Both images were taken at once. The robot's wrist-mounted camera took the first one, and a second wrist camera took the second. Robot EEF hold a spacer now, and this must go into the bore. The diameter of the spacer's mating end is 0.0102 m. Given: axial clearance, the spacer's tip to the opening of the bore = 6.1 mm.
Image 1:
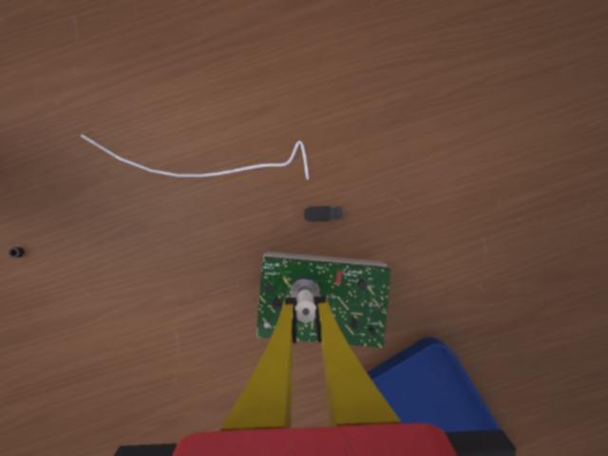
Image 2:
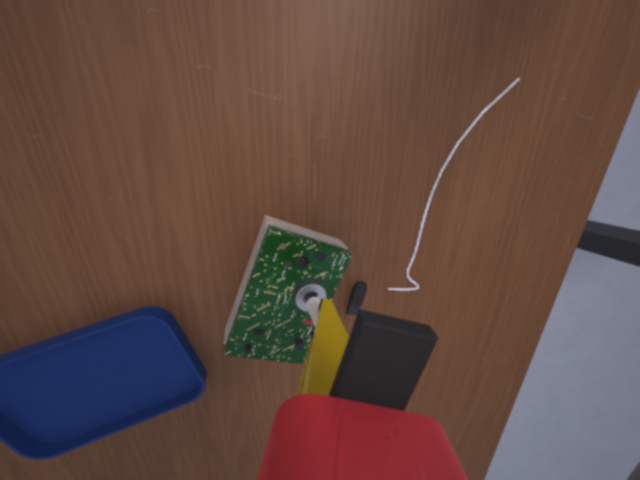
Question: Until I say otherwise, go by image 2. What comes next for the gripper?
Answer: It's lined up and straight, so guide it straight in.
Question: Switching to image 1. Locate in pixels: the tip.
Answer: [305, 296]
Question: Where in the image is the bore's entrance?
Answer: [305, 293]
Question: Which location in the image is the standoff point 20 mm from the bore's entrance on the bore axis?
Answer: [305, 302]
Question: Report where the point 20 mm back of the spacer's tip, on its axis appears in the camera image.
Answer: [305, 305]
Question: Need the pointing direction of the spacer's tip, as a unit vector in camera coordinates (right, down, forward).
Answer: [0.00, -0.03, 1.00]
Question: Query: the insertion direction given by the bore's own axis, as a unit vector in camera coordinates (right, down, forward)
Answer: [0.00, -0.03, 1.00]
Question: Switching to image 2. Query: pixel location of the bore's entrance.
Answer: [311, 298]
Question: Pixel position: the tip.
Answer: [313, 303]
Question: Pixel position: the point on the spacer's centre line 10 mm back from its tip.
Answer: [316, 311]
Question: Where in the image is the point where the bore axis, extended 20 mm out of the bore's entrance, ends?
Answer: [318, 314]
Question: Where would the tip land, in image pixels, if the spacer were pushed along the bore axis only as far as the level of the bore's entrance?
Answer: [311, 298]
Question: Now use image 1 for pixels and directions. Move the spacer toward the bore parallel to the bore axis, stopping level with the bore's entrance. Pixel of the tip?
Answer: [305, 293]
